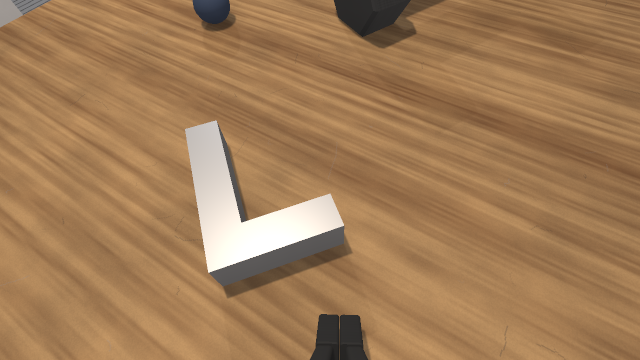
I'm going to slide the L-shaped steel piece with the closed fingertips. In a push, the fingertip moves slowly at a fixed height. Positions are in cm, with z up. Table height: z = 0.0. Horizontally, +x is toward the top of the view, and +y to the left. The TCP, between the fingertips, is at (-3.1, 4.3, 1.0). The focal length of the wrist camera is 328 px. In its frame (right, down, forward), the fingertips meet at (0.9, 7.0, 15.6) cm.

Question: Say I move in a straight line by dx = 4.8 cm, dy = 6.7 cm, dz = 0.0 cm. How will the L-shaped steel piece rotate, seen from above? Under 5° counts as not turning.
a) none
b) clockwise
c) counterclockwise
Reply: b
